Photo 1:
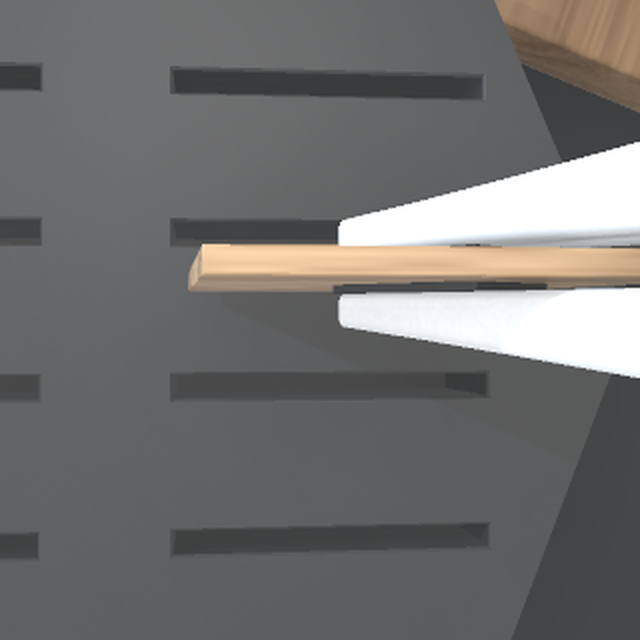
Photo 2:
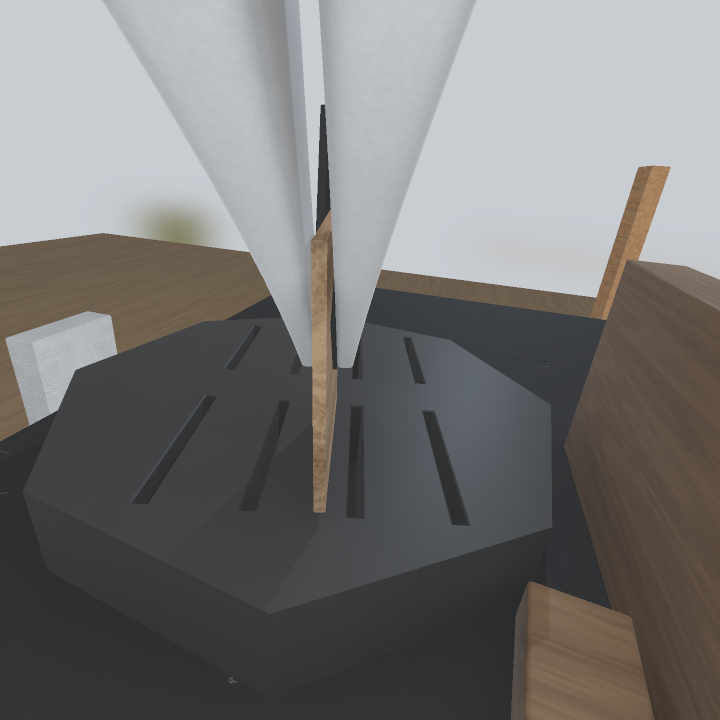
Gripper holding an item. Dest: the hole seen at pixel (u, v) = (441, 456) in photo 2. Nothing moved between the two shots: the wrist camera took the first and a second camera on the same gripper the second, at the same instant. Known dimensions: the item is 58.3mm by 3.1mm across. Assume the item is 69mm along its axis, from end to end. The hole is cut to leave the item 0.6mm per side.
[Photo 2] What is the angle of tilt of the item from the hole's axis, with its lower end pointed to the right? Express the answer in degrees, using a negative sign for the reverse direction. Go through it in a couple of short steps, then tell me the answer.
Lower end at [327, 444]
50 mm back along its center line: [328, 294]
If it were straight, that would be at [336, 293]
The difference has a component of 6.4 px to the left
At about 3.62 px/mm, that's 6.4 / 3.62 = 1.8 mm
Its back end leans asin(1.8 / 50) = 2° that way, so its lower end points to the right
So: 2
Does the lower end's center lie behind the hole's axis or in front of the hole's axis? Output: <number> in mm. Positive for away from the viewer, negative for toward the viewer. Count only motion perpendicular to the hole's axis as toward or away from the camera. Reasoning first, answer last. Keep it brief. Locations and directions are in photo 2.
Photo 2: lower end at [327, 444], hole at [441, 456]
Photo 1: lower end at [347, 282], hole at [330, 83]
Let g be the gap along the axis, d the offset away from photo 2's camera, and s the offset to the right in photo 2
s ≈ -37.4 mm
In photo 2 it looks -4.9 mm out along the axis: 0.82 g + 0.56 d + 0.09 s = -4.9
In photo 1 it looks 19.4 mm across the axis (right is positive): -0.94 d - 0.34 s = 19.4
Solving: g = 3.0 mm, d = -7.1 mm
So: -7.1
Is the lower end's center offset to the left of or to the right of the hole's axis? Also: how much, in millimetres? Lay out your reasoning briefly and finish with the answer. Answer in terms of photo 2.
Lower end at [327, 444], hole at [441, 456]
Gap along the axis ≈ 3.0 mm
Pushed straight in, it lands at [326, 452]
Its miss has a component of 113.9 px to the left
Scale that way ≈ 3.05 px/mm
Offset = 113.9 / 3.05 = 37.3 mm
So: Left, 37.3 mm
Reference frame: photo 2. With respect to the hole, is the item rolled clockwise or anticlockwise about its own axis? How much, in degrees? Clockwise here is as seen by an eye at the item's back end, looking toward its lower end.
0°
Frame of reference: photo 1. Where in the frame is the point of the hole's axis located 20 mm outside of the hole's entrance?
[349, 47]
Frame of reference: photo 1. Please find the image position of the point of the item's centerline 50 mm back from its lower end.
[429, 270]
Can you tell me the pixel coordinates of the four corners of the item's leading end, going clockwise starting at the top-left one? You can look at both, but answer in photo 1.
[188, 273], [498, 275], [498, 291], [188, 290]
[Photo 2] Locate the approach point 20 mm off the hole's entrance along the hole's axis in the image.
[451, 404]
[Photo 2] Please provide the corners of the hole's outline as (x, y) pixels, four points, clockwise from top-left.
[422, 410], [433, 411], [468, 524], [452, 523]
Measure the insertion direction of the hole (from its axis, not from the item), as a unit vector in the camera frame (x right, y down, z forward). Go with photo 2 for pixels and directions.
[-0.08, 0.91, 0.41]
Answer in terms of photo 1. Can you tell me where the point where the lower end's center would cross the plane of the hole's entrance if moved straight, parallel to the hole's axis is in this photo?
[344, 283]
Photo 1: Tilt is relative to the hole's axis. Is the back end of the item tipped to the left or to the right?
right
